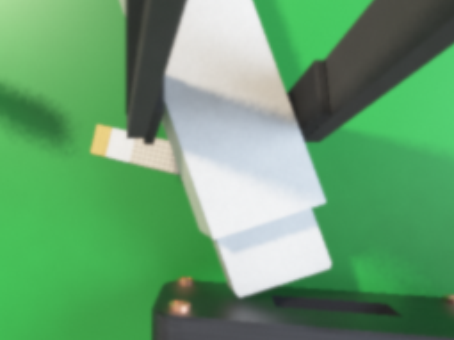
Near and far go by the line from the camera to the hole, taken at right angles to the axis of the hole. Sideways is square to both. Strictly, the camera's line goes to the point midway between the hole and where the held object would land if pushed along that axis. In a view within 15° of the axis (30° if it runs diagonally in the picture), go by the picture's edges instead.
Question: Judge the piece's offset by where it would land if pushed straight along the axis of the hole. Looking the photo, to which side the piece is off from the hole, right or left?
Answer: Left

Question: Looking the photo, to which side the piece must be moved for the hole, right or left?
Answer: Right

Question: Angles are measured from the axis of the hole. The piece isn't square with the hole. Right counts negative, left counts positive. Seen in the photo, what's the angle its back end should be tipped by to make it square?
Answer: -20°

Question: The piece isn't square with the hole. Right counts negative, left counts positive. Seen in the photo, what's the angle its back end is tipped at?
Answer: 20°
